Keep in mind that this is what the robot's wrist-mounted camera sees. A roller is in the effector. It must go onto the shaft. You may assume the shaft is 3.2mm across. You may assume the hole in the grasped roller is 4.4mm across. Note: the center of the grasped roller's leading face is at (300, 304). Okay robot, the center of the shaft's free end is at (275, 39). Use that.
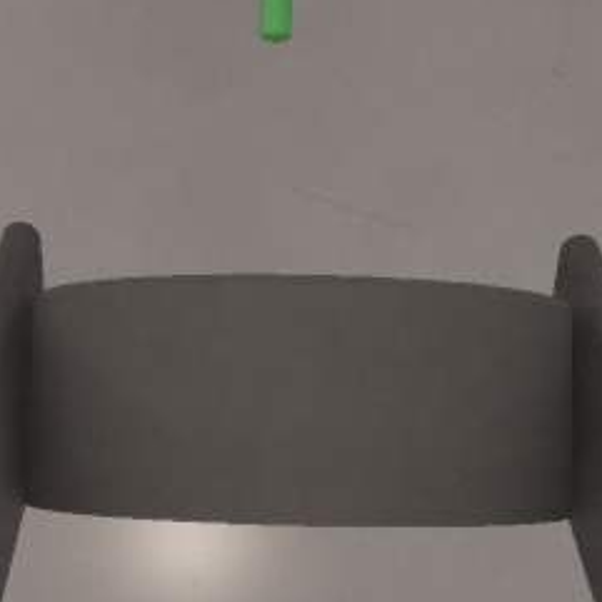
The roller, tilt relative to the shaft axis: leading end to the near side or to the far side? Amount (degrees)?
4° to the far side

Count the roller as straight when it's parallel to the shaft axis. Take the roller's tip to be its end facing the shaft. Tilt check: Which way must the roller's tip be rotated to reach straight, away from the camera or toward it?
The tip must be rotated 4° toward the camera.

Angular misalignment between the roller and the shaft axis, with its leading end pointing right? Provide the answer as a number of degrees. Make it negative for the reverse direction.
-1

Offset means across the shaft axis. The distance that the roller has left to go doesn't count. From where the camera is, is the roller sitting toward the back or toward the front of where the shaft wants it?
back

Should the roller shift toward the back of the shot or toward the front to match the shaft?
Toward the front
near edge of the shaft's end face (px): (274, 35)
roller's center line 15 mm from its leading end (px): (297, 453)
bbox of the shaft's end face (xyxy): [258, 35, 291, 42]
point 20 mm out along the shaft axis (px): (269, 239)
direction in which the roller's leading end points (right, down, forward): [0.02, -1.00, 0.08]
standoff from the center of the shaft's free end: 26.2 mm
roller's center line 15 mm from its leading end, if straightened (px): (296, 453)
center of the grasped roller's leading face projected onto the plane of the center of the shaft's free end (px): (307, 45)
